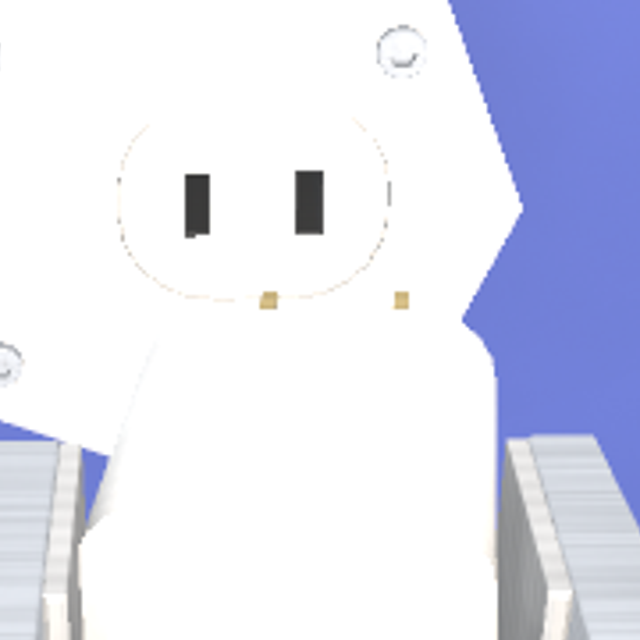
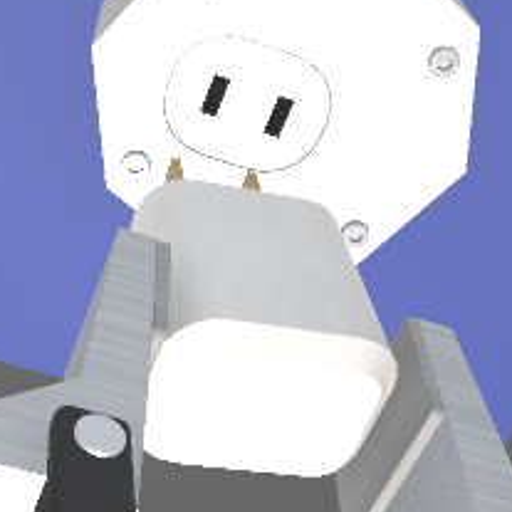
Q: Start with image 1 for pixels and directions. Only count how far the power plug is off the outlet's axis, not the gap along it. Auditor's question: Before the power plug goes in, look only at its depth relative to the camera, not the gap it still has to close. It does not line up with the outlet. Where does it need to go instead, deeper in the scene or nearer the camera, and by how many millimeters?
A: Deeper in the scene, 1.2 mm

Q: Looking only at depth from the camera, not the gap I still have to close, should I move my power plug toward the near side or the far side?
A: Toward the far side.

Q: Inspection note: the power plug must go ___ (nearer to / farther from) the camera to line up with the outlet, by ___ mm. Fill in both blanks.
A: Farther from, 1.2 mm

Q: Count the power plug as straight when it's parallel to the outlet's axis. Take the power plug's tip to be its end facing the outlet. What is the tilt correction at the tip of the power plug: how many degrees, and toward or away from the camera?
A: 2.5° toward the camera

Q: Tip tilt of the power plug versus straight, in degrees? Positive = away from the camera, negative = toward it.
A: +2.5°

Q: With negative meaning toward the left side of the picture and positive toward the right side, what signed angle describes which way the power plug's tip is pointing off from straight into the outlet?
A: +8.2°

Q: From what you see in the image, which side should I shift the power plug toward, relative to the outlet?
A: The left

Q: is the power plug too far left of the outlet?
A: no

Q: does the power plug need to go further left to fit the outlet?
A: yes

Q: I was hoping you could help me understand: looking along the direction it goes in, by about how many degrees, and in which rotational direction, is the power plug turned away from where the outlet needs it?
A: 3.9° counterclockwise

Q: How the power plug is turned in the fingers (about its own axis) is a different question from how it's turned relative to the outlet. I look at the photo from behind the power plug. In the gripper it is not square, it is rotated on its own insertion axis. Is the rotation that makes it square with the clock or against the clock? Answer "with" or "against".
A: with

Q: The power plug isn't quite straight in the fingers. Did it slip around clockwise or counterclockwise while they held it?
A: It slipped around counterclockwise, 3.8 degrees.

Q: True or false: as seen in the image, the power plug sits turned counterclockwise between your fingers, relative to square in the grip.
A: True
